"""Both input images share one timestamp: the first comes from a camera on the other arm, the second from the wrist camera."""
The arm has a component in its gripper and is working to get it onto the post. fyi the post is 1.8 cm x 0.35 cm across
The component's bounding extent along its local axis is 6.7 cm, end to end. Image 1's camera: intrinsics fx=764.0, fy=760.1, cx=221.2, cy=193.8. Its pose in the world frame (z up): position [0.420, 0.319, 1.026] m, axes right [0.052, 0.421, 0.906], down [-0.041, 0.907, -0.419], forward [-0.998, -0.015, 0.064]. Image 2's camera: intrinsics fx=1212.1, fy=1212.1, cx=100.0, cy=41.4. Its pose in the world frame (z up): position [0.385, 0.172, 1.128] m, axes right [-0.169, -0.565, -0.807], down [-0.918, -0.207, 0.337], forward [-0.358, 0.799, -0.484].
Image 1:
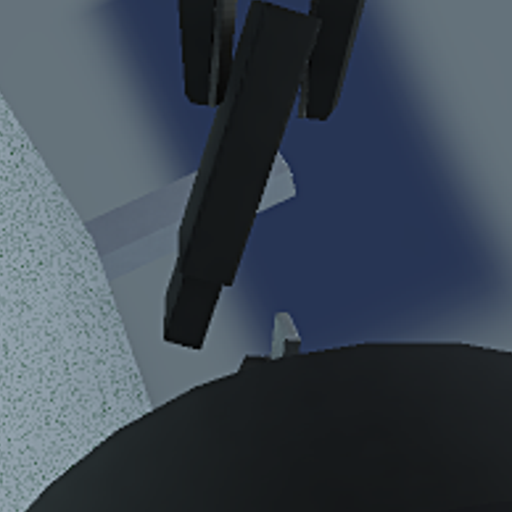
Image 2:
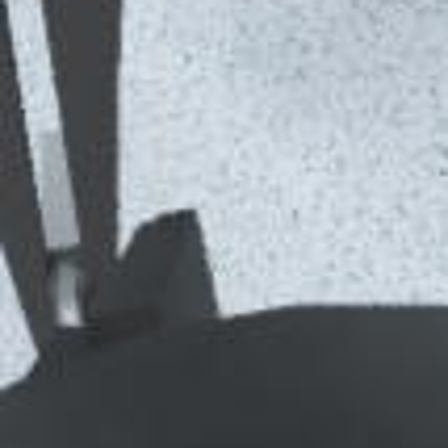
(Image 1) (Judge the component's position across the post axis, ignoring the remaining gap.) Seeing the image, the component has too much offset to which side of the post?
The left
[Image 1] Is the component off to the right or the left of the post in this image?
The left
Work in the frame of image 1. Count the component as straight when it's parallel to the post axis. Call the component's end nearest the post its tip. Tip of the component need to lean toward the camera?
Yes
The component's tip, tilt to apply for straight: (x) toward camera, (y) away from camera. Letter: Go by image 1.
x
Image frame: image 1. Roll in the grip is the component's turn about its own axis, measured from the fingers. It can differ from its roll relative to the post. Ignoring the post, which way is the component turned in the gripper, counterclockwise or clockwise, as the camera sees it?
It's turned counterclockwise in the gripper.
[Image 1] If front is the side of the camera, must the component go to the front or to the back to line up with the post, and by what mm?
To the back, 15.0 mm.
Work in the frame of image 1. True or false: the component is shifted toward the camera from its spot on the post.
True
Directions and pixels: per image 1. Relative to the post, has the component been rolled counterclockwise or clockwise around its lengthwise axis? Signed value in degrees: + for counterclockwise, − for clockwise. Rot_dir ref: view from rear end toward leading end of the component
2
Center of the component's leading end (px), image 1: (181, 322)
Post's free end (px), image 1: (287, 323)
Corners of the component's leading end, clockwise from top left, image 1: (164, 296), (198, 305), (201, 351), (162, 341)
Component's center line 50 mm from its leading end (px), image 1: (256, 92)
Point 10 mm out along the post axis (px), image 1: (293, 280)
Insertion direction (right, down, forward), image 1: [-0.10, 0.99, 0.13]
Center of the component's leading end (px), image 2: (189, 266)
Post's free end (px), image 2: (76, 349)
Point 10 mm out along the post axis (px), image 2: (78, 372)
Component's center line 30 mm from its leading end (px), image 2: (171, 317)
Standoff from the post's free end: 2.1 mm
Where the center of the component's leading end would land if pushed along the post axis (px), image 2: (188, 262)
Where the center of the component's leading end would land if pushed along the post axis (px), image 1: (180, 331)
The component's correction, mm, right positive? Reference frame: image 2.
-24.0 mm
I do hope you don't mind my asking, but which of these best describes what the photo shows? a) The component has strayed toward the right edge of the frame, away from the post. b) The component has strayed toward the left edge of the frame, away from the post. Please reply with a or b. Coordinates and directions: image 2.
a
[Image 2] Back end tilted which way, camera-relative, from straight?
Toward the camera.
